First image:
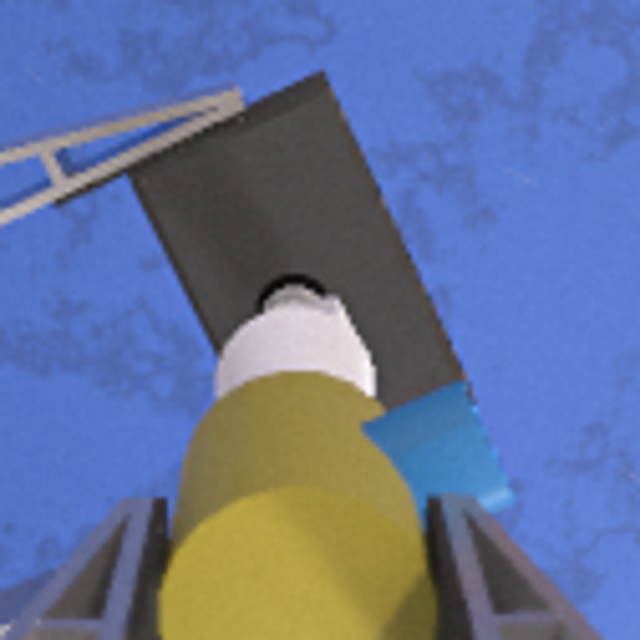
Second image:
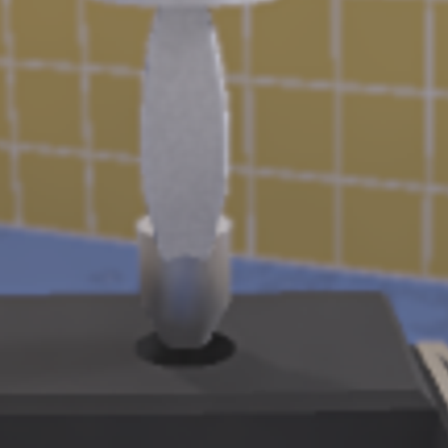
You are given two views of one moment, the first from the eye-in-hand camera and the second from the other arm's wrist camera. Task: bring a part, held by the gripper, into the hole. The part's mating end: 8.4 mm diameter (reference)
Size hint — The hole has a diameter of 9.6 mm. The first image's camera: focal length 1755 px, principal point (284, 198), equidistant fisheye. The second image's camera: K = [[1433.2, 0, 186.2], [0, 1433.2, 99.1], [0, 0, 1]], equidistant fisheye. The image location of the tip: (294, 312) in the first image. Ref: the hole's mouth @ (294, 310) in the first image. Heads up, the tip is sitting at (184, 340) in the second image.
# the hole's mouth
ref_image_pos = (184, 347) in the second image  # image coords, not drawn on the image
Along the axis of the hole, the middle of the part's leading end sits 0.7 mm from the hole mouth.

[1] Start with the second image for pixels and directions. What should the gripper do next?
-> It's lined up and straight, so push it straight in.
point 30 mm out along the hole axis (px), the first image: (294, 376)
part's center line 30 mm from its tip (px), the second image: (182, 19)
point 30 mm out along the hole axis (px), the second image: (182, 27)
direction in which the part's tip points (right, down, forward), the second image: [0.01, 0.97, 0.22]
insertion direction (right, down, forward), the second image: [0.01, 0.97, 0.22]
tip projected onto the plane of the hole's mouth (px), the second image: (184, 347)
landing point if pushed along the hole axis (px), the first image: (294, 310)
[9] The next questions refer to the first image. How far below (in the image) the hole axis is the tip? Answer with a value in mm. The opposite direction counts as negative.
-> 0.0
